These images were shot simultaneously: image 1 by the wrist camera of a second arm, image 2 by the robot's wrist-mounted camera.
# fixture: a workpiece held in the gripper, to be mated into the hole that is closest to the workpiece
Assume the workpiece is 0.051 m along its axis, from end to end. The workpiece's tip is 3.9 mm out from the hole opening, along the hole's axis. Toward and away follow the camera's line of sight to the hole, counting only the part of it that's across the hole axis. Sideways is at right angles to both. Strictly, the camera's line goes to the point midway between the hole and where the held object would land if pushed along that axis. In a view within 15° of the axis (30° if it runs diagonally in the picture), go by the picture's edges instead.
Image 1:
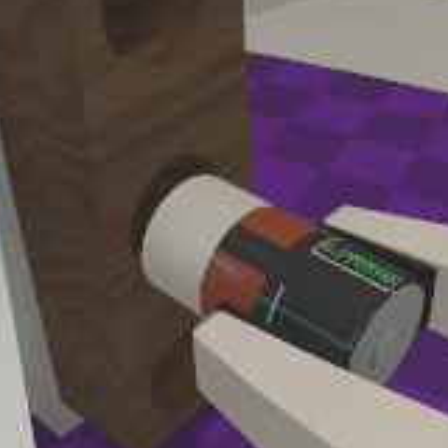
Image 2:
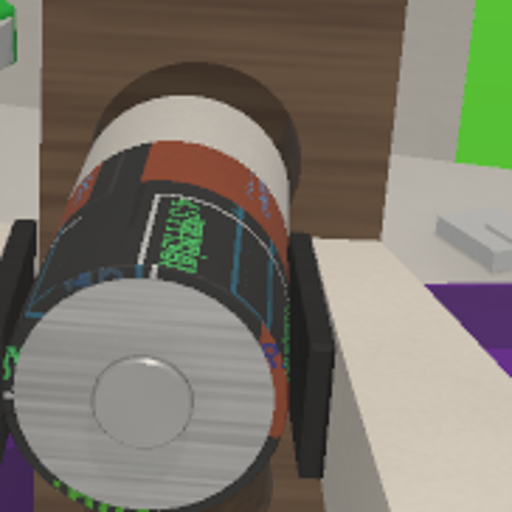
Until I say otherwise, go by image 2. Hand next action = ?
Tilt the workpiece's rear end 4.0 degrees right, pivoting on its tip. Shift the workpiece 1.3 mm right and 2.5 mm closer to the camera. Then guide it straight in.
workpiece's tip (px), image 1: (187,232)
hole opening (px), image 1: (177,213)
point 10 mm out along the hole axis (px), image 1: (212,230)
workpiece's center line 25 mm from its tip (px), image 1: (278,284)
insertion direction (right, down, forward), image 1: [-0.65, -0.29, 0.70]
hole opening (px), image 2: (195,163)
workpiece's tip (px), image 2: (185,193)
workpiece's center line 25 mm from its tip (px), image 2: (167,278)
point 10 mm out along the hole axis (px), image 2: (195,192)
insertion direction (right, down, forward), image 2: [-0.03, -0.33, 0.94]
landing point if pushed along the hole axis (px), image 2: (185,182)
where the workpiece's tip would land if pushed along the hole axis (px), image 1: (174,225)
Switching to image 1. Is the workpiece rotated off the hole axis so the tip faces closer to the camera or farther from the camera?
farther
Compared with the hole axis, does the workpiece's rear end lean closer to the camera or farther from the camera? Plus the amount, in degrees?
3.0 degrees closer
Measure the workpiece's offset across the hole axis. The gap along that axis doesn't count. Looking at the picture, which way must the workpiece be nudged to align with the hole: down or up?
Up
